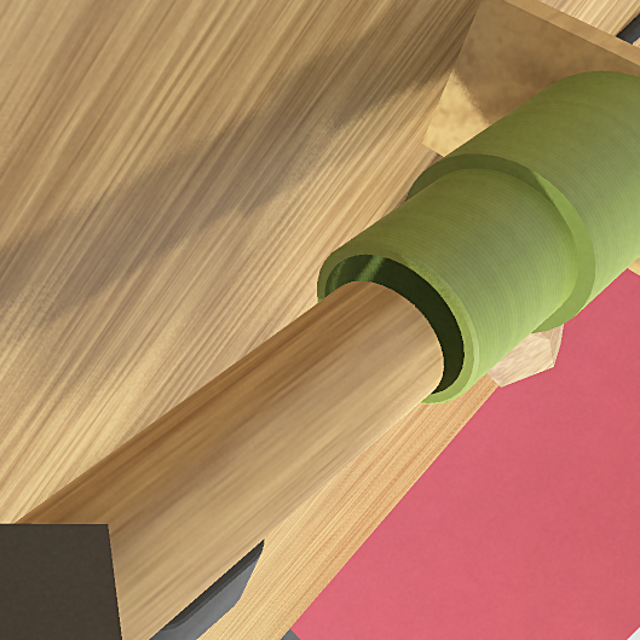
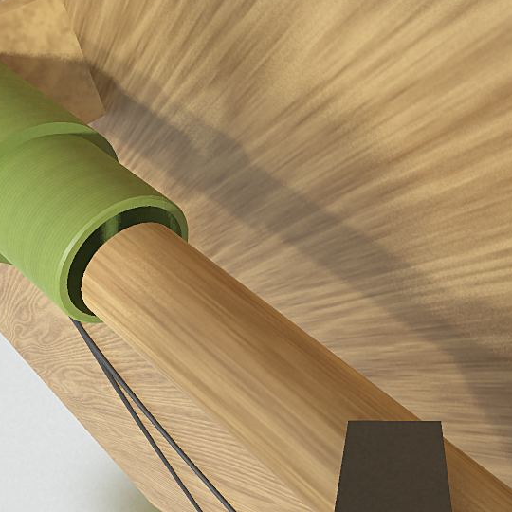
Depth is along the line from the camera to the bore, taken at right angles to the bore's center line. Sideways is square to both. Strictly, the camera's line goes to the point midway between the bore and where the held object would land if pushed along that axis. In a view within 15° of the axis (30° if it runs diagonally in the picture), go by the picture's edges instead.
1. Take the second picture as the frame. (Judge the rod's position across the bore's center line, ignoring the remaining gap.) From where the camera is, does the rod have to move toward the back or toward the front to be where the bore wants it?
back
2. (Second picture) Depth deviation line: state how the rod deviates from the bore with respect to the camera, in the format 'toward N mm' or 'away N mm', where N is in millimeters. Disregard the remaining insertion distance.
toward 1 mm
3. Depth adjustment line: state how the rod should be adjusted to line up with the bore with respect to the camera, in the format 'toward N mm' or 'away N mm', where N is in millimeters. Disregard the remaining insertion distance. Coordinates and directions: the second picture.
away 1 mm
